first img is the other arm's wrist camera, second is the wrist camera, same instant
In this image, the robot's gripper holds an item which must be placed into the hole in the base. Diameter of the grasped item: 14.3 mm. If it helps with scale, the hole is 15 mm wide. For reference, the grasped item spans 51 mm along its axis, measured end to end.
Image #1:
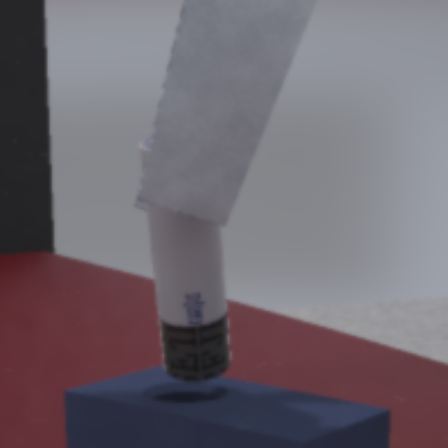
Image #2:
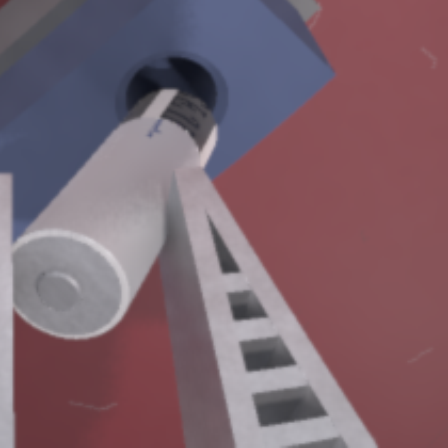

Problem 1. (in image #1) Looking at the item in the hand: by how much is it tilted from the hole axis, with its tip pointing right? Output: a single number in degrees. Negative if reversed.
4
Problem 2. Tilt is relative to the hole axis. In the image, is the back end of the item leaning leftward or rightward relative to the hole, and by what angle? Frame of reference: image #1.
Leftward, 4°
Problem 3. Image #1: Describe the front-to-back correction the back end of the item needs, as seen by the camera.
Leaning away from the camera
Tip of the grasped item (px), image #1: (197, 366)
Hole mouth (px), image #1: (185, 391)
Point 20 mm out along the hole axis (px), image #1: (184, 299)
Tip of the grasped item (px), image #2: (172, 130)
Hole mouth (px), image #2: (171, 101)
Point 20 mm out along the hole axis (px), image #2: (178, 160)
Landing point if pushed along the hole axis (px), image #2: (170, 115)
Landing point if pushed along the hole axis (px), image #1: (197, 391)
